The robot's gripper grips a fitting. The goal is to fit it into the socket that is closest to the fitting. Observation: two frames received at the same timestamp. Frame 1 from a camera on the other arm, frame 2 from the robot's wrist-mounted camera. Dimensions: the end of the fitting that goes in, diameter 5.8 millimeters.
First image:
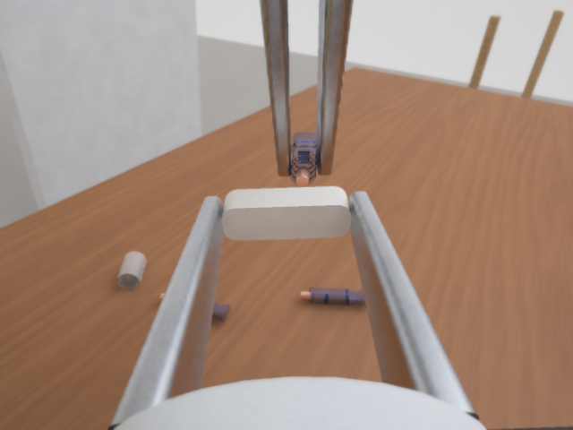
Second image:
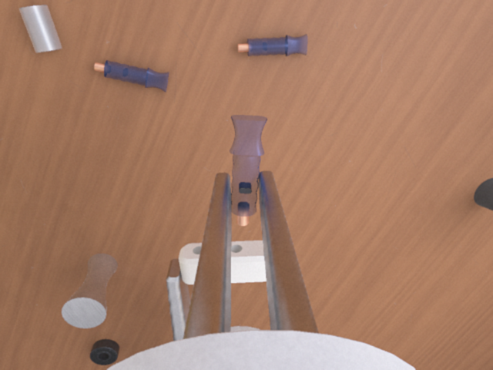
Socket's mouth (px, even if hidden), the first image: (295, 201)
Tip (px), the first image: (302, 181)
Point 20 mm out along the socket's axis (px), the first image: (293, 178)
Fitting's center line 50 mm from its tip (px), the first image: (305, 141)
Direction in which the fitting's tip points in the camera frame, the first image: [-0.08, 0.53, -0.84]
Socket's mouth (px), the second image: (236, 248)
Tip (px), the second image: (242, 222)
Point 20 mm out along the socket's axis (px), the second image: (234, 217)
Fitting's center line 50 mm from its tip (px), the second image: (248, 126)
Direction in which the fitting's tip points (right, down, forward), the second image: [-0.06, 0.89, 0.45]
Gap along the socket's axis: 17 mm
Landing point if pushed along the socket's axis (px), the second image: (243, 248)
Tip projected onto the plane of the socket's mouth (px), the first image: (304, 201)
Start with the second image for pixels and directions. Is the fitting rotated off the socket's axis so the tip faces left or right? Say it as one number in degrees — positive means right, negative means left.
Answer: -5.4
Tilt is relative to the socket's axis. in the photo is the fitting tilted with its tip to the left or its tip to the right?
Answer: left
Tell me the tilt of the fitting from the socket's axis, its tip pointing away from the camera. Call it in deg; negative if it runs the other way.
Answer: -3.3
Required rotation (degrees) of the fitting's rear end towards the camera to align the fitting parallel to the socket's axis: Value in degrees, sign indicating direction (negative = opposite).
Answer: 3.3
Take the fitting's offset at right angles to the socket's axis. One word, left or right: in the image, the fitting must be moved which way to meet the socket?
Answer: left
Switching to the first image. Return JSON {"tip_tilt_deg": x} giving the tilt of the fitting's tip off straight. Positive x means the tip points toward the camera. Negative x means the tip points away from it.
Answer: {"tip_tilt_deg": 3.7}
